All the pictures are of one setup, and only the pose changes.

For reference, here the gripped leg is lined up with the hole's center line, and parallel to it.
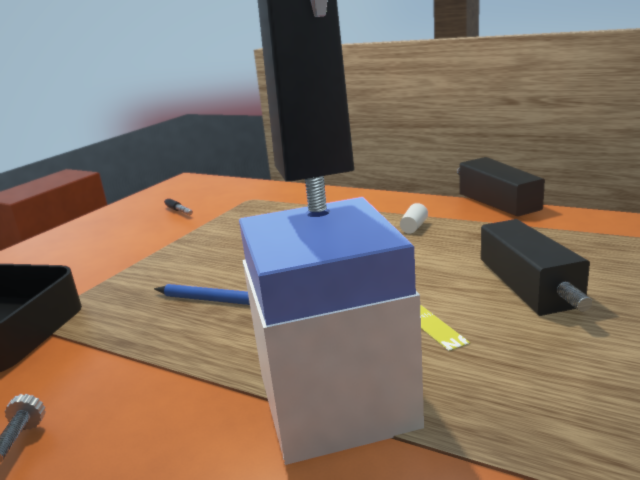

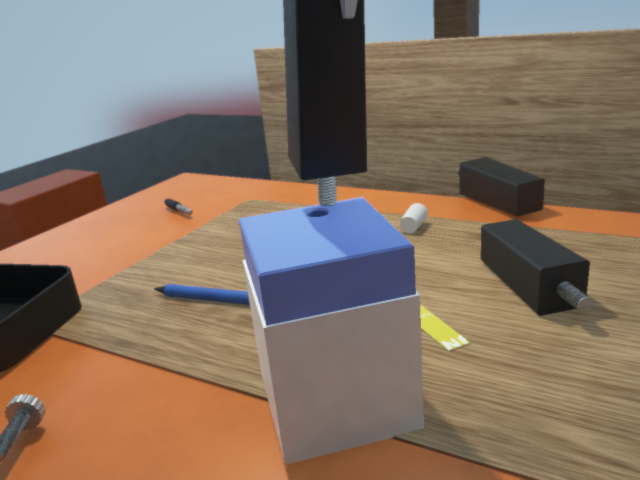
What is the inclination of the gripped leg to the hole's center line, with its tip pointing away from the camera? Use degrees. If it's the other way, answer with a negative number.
7

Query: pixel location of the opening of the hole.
[317, 212]

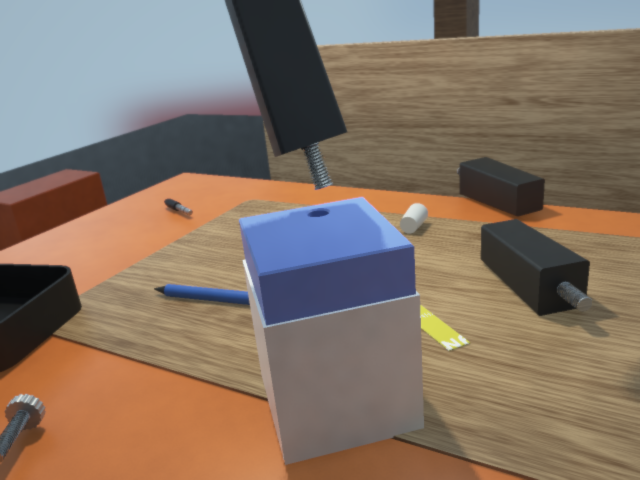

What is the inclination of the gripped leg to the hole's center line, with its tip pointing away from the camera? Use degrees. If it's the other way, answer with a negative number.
-13

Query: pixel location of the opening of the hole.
[317, 212]

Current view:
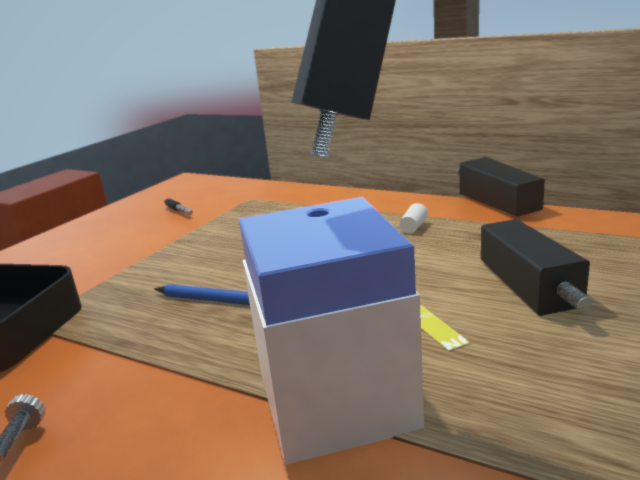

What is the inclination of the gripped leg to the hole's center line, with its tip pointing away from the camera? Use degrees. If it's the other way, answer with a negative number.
-11

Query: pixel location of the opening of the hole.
[317, 212]

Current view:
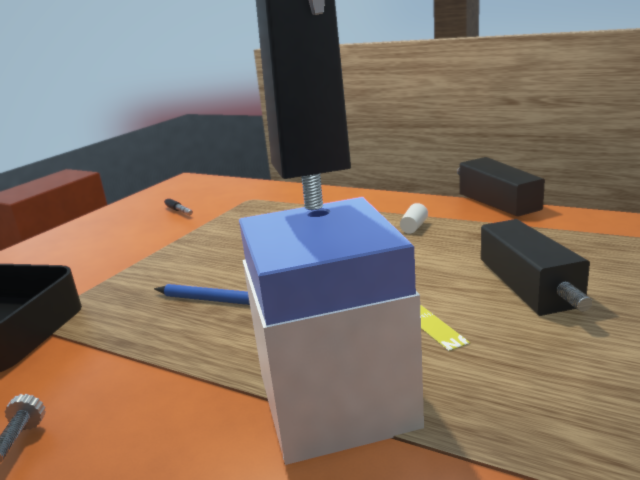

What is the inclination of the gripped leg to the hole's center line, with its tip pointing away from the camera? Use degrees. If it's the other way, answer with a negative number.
0

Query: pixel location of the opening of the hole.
[317, 212]

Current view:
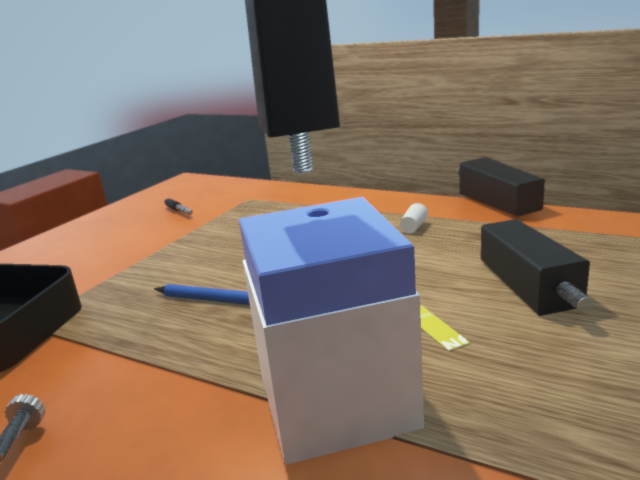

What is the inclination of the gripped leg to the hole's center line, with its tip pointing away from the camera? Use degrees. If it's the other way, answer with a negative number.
0

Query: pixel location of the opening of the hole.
[317, 212]

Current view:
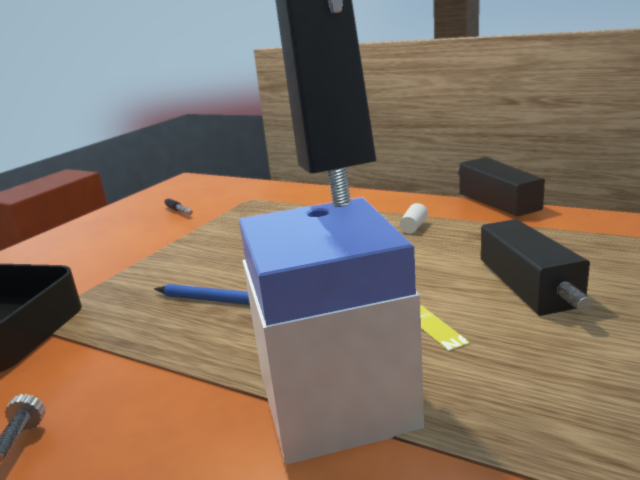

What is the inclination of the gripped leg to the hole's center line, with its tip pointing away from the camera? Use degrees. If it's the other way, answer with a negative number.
-6

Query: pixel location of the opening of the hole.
[317, 212]

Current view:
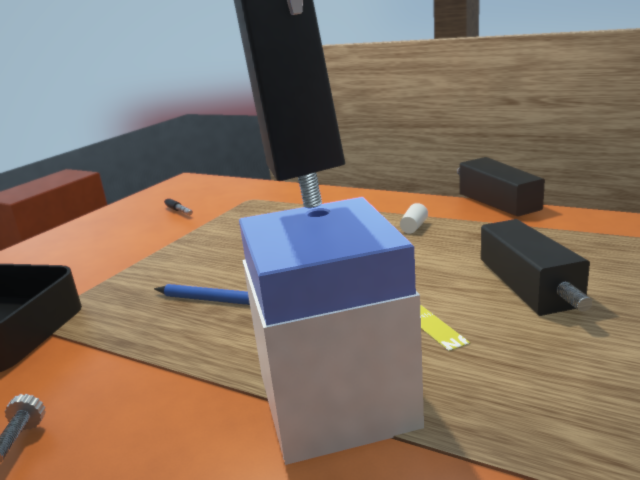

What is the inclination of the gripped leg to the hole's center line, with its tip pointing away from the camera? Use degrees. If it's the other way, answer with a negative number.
2

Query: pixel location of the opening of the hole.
[317, 212]
